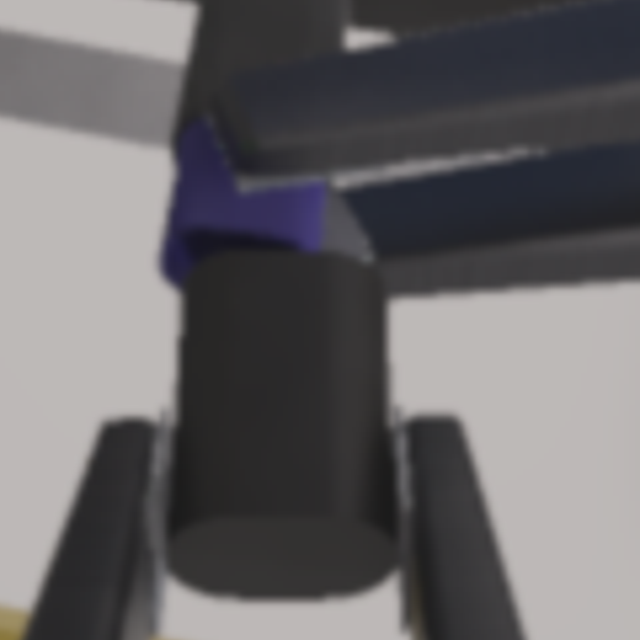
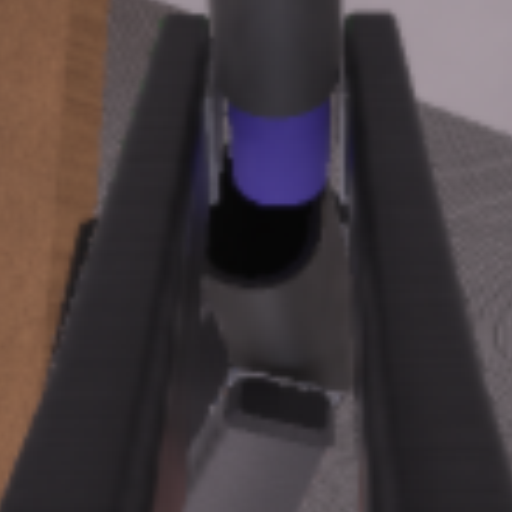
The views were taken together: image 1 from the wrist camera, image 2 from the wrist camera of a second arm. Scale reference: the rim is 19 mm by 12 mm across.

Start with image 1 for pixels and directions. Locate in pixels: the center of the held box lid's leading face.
[284, 295]
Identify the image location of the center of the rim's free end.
[237, 267]
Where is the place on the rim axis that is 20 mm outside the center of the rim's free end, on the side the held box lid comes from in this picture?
[221, 390]
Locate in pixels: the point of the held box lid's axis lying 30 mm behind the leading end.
[281, 526]
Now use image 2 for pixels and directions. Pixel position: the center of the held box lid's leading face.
[259, 205]
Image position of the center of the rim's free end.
[280, 138]
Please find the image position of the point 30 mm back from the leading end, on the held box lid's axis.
[295, 327]
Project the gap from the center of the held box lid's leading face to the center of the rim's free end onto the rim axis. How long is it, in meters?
0.0067 m
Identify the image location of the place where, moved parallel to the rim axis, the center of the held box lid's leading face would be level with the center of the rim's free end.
[257, 178]
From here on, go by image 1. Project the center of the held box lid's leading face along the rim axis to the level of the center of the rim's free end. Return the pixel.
[288, 255]
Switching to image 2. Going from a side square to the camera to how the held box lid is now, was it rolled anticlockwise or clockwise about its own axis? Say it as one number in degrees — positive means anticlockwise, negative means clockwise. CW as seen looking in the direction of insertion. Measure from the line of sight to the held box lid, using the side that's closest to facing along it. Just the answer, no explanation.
+21
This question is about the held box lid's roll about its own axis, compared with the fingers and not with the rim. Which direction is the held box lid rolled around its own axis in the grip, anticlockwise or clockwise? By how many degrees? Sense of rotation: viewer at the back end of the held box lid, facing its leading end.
Clockwise, 1°
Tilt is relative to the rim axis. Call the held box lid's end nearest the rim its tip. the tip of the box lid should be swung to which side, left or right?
right
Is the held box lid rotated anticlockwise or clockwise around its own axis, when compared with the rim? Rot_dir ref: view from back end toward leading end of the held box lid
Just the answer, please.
Anticlockwise
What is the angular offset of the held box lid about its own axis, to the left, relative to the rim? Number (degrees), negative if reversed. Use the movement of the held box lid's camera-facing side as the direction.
+6
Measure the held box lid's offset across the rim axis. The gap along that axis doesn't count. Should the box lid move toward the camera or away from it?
away
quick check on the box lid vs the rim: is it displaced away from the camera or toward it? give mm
toward the camera, 5.5 mm
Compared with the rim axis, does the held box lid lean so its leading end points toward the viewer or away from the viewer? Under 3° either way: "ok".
Away
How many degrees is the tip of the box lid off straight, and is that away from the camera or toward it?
5°, away from the camera
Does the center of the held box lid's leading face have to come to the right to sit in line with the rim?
Yes
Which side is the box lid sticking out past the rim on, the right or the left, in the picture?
left
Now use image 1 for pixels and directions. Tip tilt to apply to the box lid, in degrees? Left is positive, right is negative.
-4°
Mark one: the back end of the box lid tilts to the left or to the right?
right
